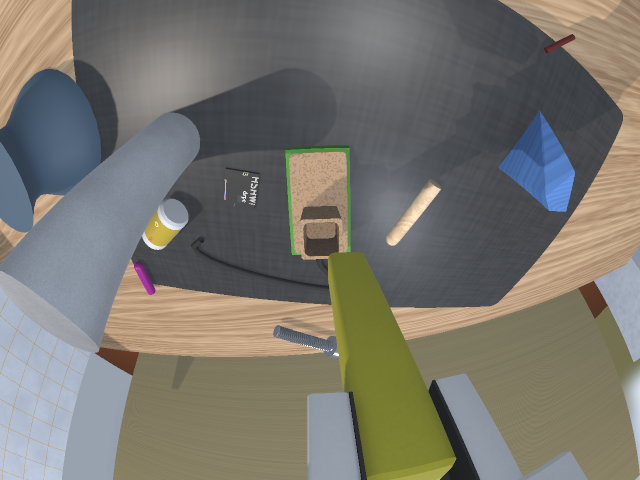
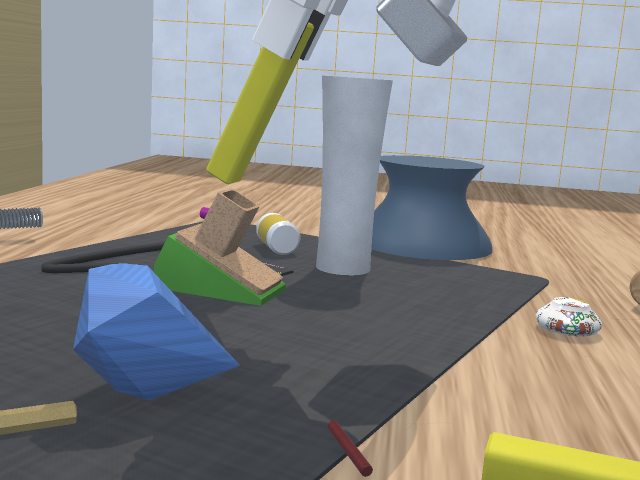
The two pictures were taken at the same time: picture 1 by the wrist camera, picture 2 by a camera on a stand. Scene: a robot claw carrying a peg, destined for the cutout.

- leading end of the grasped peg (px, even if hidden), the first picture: (346, 268)
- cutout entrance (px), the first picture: (321, 239)
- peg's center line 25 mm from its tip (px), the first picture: (353, 293)
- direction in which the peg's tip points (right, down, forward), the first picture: [-0.03, -0.32, 0.95]
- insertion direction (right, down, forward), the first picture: [0.00, -0.31, 0.95]
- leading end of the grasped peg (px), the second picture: (222, 176)
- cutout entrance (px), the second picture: (239, 199)
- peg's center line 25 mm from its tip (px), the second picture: (239, 140)
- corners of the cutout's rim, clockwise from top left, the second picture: (220, 193), (233, 189), (257, 205), (245, 209)
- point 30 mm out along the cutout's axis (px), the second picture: (260, 157)
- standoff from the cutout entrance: 10.7 mm
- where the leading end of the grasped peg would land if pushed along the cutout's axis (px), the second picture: (215, 191)
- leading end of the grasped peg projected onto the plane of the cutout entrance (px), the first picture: (344, 259)
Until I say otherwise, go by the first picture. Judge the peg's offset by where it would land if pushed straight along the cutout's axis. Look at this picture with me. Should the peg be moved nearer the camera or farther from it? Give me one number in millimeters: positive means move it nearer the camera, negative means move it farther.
+13.3 mm
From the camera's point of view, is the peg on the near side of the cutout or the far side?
The far side.
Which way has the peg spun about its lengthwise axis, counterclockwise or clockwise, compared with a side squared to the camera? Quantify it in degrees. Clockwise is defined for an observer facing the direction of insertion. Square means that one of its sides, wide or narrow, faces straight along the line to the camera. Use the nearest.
16 deg clockwise
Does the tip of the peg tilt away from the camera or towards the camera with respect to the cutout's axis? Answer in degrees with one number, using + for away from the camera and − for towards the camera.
-1
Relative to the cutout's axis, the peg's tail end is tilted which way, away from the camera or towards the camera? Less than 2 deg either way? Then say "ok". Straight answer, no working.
ok
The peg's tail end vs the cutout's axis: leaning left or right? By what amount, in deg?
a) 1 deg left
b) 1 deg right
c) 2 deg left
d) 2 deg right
d
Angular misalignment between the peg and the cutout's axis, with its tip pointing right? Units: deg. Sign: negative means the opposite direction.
-2
